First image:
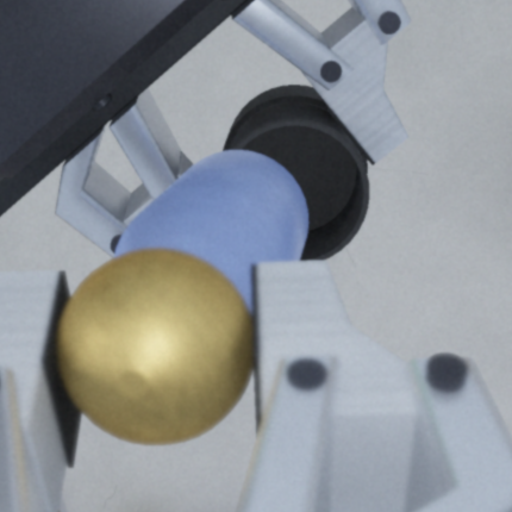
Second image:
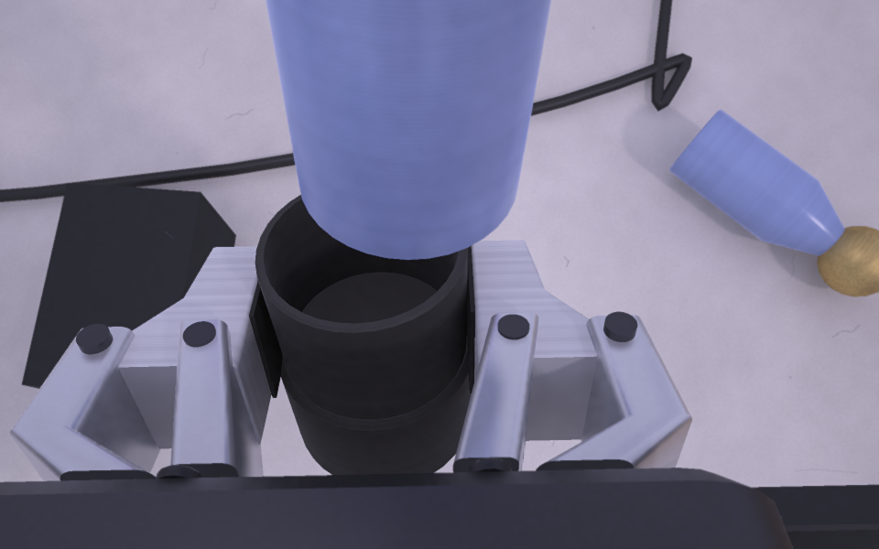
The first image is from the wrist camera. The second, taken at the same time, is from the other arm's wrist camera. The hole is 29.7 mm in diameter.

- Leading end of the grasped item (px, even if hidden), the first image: [238, 219]
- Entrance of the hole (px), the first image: [293, 195]
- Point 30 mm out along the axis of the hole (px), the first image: [294, 232]
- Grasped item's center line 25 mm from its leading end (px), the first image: [216, 253]
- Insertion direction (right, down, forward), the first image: [0.05, -0.32, 0.95]
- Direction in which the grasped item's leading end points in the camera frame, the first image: [0.15, -0.29, 0.94]
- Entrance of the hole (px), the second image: [361, 245]
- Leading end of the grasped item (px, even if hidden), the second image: [409, 175]
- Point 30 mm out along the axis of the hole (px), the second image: [335, 76]
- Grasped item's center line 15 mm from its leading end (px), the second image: [409, 79]
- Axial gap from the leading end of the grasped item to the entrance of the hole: 19.7 mm
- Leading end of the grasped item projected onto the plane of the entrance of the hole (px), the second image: [416, 277]
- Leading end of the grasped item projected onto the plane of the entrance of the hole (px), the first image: [243, 196]
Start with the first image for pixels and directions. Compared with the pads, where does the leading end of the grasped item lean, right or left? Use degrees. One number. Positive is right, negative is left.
+8
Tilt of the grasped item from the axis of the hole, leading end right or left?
Right
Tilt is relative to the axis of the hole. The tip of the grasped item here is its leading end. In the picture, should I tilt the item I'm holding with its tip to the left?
Yes
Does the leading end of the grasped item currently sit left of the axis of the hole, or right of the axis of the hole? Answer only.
Left
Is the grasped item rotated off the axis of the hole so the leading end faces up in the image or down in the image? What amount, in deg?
1° down
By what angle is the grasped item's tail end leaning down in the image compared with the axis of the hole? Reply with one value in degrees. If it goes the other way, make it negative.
-1
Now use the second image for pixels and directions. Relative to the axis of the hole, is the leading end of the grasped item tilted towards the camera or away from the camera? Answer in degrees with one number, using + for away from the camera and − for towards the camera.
+5
